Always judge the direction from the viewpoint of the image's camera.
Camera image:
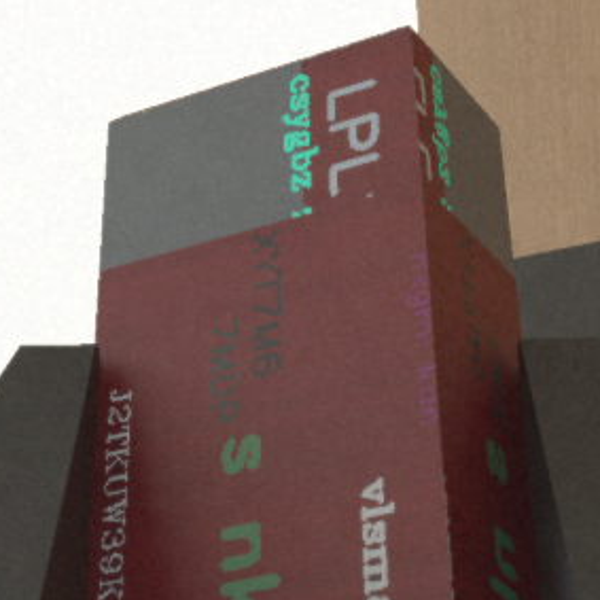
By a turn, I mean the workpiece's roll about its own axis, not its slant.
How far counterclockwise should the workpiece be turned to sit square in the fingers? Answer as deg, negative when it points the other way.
-27

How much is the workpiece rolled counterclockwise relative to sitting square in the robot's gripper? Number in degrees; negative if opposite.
27
